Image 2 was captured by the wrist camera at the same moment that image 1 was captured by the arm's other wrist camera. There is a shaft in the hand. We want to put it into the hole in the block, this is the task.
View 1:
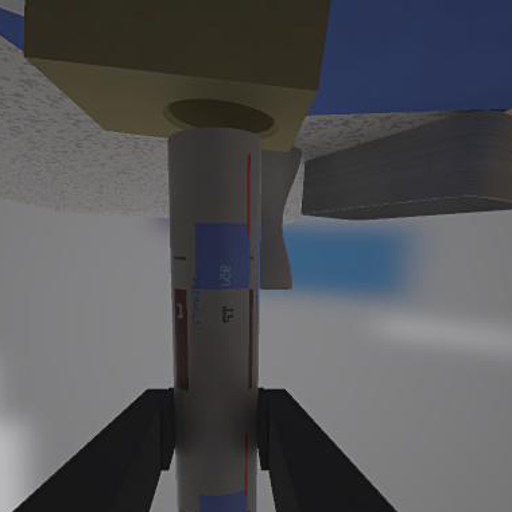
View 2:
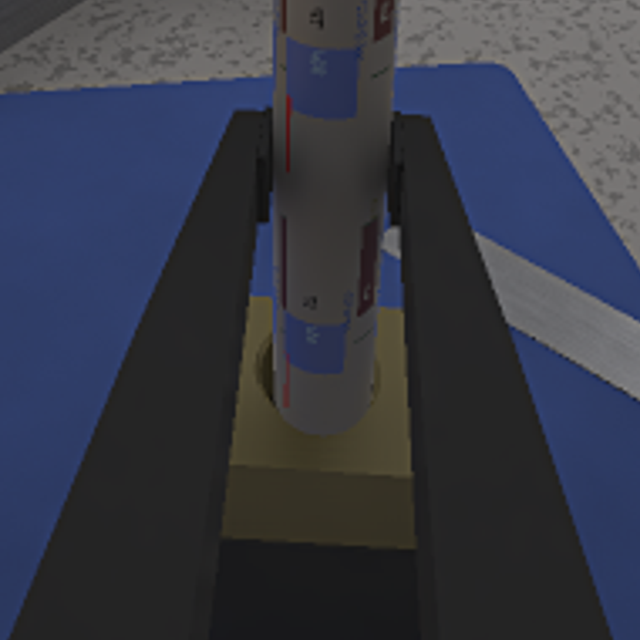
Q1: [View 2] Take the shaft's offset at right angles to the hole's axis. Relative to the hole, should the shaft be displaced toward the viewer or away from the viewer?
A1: Away from the viewer
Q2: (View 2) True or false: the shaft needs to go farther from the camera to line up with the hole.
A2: True
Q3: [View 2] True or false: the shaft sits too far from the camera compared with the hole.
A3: False
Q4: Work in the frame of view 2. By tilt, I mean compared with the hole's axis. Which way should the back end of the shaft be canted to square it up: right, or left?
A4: It should be canted right.
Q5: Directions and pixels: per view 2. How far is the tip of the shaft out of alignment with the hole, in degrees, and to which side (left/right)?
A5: 6.7 degrees, right
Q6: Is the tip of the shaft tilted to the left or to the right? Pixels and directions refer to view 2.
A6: The tip is tilted to the right.
